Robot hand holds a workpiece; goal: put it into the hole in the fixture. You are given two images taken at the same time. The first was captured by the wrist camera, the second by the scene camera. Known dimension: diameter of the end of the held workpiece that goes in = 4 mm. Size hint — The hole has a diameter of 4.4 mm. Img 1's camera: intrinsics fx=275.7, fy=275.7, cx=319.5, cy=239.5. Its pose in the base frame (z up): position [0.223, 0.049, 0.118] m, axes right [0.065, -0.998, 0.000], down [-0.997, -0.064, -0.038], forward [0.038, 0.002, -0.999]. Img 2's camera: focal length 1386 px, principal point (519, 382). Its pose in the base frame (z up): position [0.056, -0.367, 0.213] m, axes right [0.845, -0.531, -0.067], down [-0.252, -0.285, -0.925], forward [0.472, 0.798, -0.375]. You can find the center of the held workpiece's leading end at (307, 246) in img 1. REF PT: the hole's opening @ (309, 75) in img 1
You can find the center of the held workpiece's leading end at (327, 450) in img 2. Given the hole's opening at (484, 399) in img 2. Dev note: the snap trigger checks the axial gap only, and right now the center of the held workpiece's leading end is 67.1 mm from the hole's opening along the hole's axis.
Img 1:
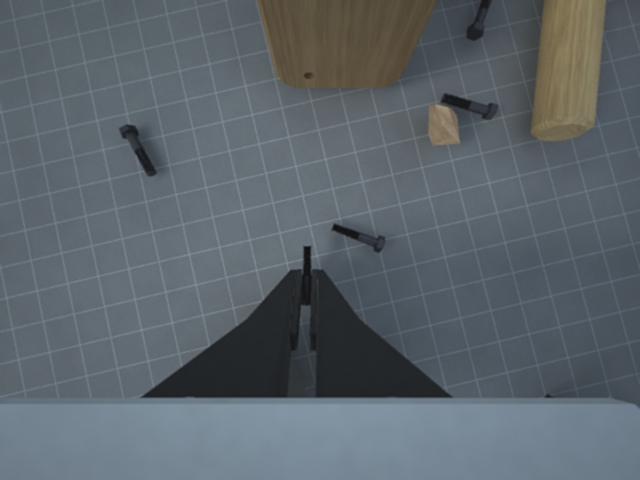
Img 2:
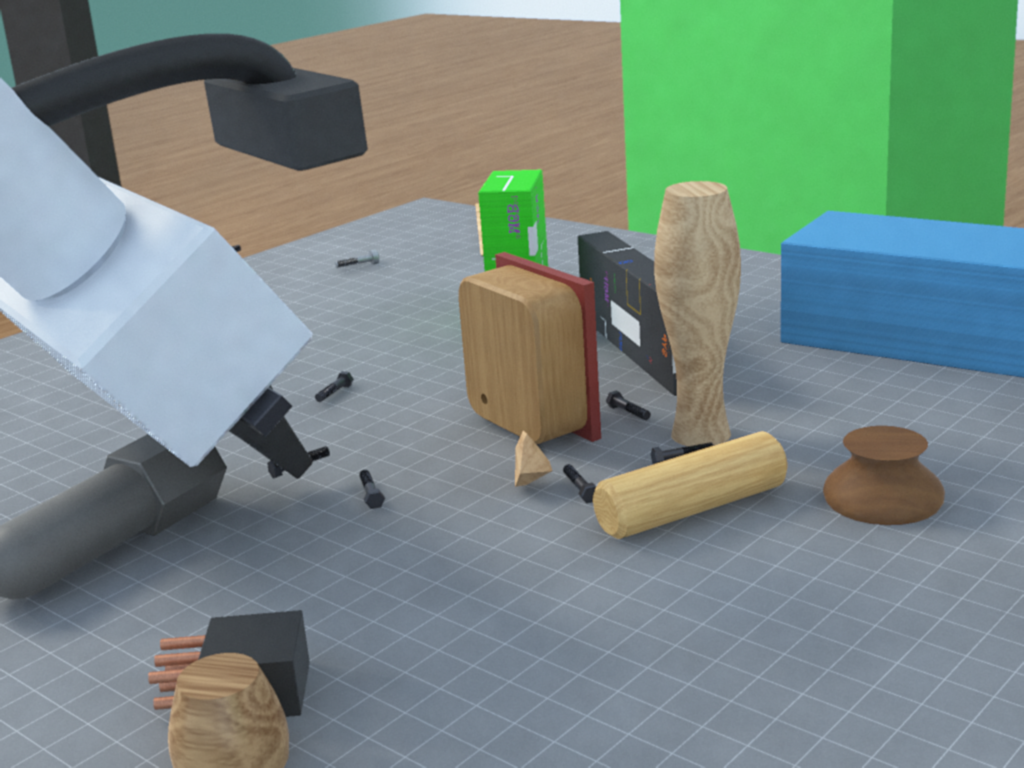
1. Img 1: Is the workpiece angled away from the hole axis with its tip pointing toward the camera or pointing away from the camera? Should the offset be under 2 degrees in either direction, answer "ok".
ok
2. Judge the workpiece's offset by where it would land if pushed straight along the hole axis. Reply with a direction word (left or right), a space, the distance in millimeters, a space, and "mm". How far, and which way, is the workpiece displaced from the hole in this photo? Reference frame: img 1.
left 1 mm
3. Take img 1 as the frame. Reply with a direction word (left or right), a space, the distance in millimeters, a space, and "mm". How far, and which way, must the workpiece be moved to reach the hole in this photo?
right 1 mm
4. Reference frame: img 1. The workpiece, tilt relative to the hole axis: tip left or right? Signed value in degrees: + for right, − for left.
0
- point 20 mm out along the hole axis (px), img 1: (309, 125)
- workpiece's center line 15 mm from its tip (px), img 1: (307, 285)
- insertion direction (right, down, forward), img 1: [0.00, -1.00, 0.04]
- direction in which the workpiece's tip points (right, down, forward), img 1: [0.00, -1.00, 0.04]
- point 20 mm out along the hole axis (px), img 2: (440, 413)
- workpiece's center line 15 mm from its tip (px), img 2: (289, 463)
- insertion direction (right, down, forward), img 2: [0.81, -0.27, 0.52]
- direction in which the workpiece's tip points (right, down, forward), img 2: [0.81, -0.27, 0.52]
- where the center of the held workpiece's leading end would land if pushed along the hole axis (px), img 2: (483, 398)
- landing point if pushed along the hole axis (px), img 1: (307, 75)
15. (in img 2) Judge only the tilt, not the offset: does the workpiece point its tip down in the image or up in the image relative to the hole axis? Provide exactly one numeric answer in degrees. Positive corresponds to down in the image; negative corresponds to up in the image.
0
